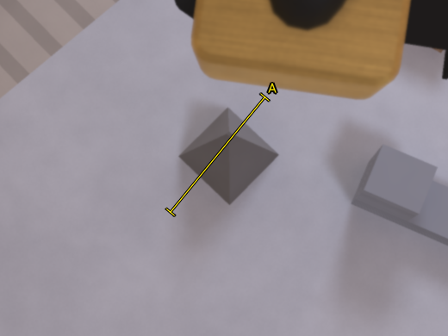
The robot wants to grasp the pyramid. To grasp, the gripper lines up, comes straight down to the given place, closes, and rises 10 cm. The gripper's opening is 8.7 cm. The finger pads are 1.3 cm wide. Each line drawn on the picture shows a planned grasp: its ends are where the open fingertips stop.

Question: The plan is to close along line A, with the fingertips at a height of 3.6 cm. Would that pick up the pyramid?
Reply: Yes
